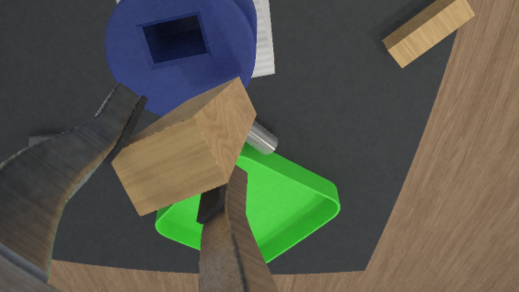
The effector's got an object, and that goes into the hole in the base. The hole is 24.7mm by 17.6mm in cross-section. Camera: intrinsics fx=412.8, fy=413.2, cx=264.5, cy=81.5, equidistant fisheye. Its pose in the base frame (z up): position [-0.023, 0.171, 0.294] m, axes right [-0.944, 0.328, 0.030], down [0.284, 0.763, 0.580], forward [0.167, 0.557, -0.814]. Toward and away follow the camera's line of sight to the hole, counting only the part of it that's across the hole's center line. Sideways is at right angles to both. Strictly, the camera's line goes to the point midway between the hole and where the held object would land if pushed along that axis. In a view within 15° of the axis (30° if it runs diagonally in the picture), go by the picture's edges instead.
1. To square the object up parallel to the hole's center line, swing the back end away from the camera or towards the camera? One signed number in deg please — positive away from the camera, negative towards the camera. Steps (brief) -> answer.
If it were straight, the object would be seen about 31° from end-on
It's seen about 14° from end-on
Its back end leans 31 - 14 = 17° towards the camera, so its tip points away from the camera
=> 17
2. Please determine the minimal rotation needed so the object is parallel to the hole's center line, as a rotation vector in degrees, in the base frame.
[-20, 3, 0]
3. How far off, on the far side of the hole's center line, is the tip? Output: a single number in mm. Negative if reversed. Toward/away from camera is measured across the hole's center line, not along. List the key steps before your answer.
Tip at (221, 107), hole at (173, 41)
Gap along the axis ≈ 15.6 mm
Pushed straight in, it lands at (224, 89)
Its miss has a component of 28.6 px away from the camera
Scale that way ≈ 2.09 px/mm
Offset = 28.6 / 2.09 = 13.7 mm
=> 13.7
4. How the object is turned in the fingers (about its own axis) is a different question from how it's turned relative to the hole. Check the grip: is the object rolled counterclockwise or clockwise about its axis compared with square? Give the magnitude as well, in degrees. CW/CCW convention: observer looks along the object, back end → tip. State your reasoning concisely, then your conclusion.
Across its tip, its midline runs from (212, 88) to (230, 125)
Square in the fingers, that would run from (205, 93) to (237, 120)
So it's rolled about 25° clockwise
=> 25° clockwise
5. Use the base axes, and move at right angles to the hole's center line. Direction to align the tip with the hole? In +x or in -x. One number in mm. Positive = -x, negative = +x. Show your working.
Move right ≈ -27.4 mm, along [-0.77, 0.64, 0.08]
Move away from the camera ≈ -13.7 mm, along [0.64, 0.76, 0.13]
x: -27.4 × -0.77 + -13.7 × 0.64 = 12.3 mm
=> -12.3
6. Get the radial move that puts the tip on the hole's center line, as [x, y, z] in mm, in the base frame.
[12.2, -27.9, -3.9]
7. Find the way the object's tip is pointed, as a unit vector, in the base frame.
[0.07, 0.48, -0.88]
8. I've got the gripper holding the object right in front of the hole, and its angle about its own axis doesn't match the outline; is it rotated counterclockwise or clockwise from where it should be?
It's rotated 14° counterclockwise from where it should be.
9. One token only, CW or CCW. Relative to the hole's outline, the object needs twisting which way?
CW
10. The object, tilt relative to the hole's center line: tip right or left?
Right
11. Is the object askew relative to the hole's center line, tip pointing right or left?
Right
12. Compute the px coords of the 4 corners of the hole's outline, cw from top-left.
(140, 28), (196, 16), (206, 55), (152, 65)
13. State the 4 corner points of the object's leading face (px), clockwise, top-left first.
(187, 100), (239, 76), (256, 113), (204, 136)
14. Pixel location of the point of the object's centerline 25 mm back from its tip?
(209, 120)
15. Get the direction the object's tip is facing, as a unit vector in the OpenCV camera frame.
[0.06, -0.12, 0.99]
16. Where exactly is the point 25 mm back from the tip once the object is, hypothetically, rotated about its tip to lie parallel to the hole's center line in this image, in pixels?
(215, 142)
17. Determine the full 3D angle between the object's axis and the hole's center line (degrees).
20
